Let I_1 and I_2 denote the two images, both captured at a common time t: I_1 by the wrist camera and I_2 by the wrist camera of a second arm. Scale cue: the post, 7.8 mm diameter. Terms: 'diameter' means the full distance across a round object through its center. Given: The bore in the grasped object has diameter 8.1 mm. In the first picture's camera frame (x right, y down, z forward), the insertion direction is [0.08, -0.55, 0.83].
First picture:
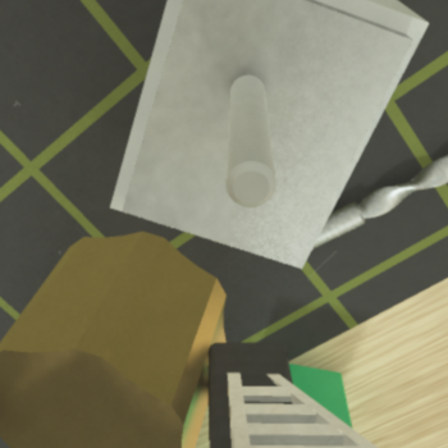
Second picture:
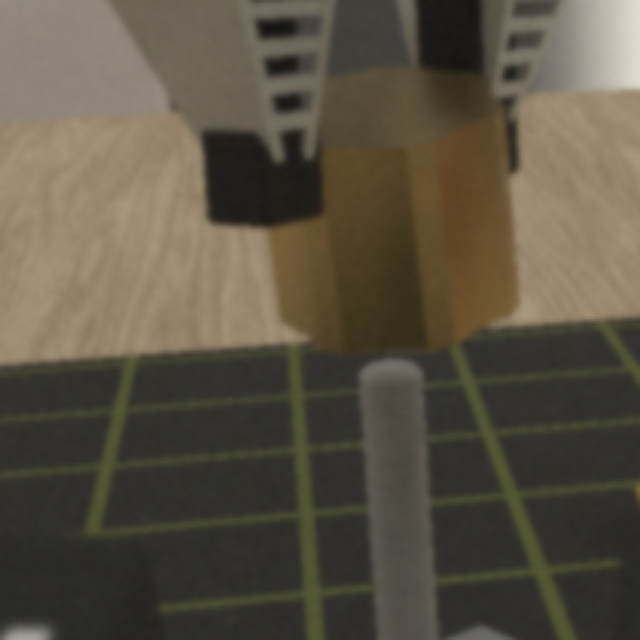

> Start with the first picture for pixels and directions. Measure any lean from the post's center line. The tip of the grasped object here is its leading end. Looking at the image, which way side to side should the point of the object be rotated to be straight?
Left

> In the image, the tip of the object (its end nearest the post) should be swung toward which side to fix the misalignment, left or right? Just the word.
left

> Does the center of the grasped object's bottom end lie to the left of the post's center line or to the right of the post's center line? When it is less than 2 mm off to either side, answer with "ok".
Left

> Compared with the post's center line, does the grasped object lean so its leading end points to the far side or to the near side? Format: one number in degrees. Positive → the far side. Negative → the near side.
-4.9

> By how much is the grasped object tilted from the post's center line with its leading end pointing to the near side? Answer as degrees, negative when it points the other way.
4.9

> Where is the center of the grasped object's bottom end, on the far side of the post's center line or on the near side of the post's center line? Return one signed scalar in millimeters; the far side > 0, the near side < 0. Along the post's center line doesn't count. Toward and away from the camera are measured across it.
15.4

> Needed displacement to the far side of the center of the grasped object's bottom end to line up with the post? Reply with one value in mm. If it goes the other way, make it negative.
-15.4

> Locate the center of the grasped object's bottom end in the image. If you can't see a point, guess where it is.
[141, 306]

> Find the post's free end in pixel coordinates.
[251, 187]

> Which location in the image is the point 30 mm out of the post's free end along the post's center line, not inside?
[255, 299]

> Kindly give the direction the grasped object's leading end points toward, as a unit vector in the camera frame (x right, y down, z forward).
[0.25, -0.59, 0.77]

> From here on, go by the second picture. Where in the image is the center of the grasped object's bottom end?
[401, 303]

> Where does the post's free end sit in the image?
[390, 365]

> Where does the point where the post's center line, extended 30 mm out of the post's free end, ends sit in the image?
[374, 132]

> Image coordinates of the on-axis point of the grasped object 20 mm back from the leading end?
[382, 139]

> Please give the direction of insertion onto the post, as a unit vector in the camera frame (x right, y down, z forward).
[0.02, 0.96, 0.27]

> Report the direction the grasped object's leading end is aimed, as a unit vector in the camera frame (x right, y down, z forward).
[0.05, 0.89, 0.45]

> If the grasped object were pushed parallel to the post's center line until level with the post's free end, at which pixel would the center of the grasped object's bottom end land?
[408, 414]

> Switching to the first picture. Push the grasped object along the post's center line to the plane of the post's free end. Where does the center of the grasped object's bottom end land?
[152, 260]
